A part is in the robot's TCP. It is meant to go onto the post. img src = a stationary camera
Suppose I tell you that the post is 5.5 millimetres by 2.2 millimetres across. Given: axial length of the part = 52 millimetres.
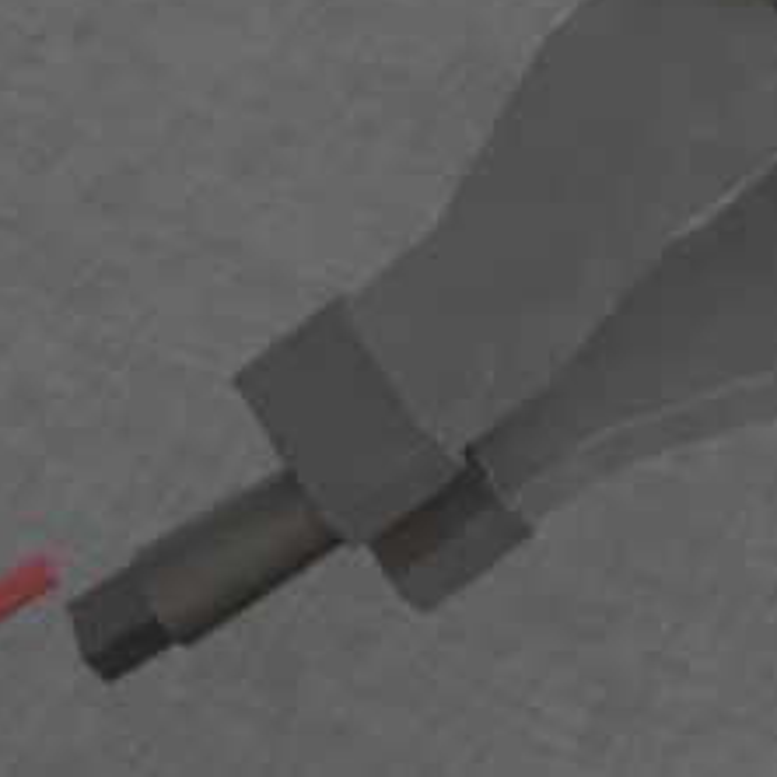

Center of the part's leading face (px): [87, 644]
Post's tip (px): [53, 565]
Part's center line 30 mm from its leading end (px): [296, 515]
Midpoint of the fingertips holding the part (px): [328, 496]
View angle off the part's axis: 75°
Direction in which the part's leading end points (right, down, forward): [-0.80, 0.55, 0.25]
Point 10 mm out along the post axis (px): [120, 522]
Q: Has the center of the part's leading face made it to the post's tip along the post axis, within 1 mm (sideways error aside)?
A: Yes
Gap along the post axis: 0.2 mm
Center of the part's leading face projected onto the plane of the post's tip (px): [85, 645]
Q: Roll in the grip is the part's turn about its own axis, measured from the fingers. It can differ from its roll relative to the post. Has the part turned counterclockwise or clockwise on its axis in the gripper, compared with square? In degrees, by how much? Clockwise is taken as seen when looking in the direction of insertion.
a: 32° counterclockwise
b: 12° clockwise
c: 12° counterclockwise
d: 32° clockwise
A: b
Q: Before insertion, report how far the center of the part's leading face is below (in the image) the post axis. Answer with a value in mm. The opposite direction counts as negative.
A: 10.0
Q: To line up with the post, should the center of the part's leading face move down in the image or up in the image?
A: Up
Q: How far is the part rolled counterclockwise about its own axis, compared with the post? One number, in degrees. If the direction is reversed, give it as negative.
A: 2
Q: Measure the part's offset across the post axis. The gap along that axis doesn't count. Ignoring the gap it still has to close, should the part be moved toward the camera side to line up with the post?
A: No
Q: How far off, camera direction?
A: 7.1 mm too close to the camera.
